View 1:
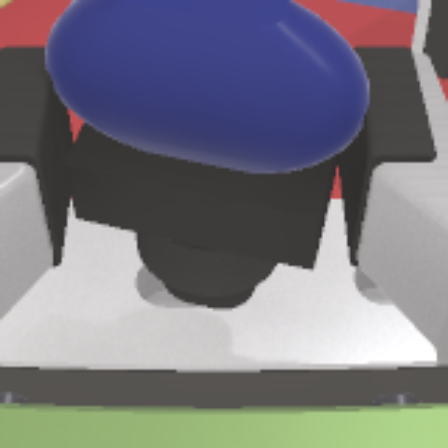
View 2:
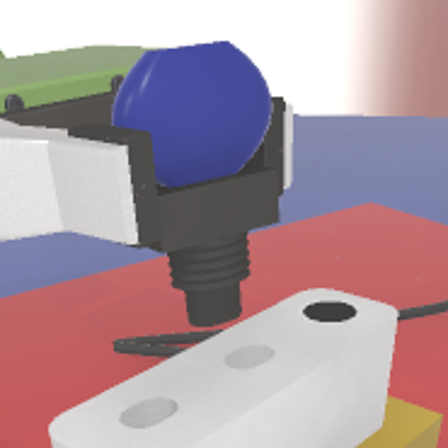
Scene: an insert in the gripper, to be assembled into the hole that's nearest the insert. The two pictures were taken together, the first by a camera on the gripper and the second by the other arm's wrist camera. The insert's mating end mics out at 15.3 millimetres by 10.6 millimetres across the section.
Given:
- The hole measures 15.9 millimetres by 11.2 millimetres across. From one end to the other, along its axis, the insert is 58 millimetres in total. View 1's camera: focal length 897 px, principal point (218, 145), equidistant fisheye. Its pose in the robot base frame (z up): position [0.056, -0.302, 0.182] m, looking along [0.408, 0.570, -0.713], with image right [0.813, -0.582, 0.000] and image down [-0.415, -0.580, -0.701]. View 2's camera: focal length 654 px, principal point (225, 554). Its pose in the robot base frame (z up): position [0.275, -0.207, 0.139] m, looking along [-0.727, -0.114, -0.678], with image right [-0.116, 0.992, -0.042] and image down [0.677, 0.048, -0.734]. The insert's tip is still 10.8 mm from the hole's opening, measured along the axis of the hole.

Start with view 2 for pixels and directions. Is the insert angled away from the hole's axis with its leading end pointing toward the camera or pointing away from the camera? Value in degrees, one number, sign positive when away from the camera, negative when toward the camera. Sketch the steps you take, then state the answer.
If it were straight, the insert would be seen about 67° from end-on
It's seen about 71° from end-on
Its tail end leans 71 - 67 = 4° away from the camera, so its leading end points toward the camera
So: -4
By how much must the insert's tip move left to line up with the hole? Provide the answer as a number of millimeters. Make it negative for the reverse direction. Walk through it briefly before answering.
Leading end at (215, 317), hole at (249, 356)
Gap along the axis ≈ 10.8 mm
Pushed straight in, it lands at (217, 355)
Its miss has a component of 32.0 px left
Scale that way ≈ 3.56 px/mm
Offset = 32.0 / 3.56 = 9.0 mm
So: -9.0
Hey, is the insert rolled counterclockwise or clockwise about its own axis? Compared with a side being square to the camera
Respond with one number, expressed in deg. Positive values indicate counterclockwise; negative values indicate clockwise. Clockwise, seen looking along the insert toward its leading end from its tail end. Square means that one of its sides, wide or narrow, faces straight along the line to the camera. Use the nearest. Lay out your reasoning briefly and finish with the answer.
Across its leading end, its midline runs from (192, 325) to (237, 310)
Square to the camera, that would run from (188, 320) to (241, 315)
So it's rolled about 30° counterclockwise
So: +30
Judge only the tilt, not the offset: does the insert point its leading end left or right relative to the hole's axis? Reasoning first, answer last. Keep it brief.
Leading end at (215, 317)
50 mm back along its center line: (192, 93)
If it were straight, that would be at (203, 94)
The difference has a component of 11.3 px left
At about 4.54 px/mm, that's 11.3 / 4.54 = 2.5 mm
Its tail end leans asin(2.5 / 50) = 3° that way, so its leading end points right
So: right
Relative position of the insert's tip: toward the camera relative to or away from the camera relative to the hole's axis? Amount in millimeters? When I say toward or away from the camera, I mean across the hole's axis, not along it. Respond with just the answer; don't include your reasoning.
away, 1.4 mm
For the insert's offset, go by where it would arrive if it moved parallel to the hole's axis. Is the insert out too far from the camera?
Yes
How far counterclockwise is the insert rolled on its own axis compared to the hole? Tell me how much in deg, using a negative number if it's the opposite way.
-15
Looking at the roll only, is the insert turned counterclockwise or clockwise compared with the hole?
clockwise
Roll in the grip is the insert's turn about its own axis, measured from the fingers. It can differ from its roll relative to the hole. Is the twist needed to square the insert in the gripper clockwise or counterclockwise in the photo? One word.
counterclockwise
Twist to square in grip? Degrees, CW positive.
-15°
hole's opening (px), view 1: (181, 280)
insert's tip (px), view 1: (209, 279)
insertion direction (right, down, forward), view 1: [0.00, 0.70, 0.71]
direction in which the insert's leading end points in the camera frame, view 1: [0.01, 0.65, 0.76]
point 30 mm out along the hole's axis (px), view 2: (247, 243)
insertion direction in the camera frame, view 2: [0.04, 0.73, 0.68]
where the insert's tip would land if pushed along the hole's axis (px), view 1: (209, 316)
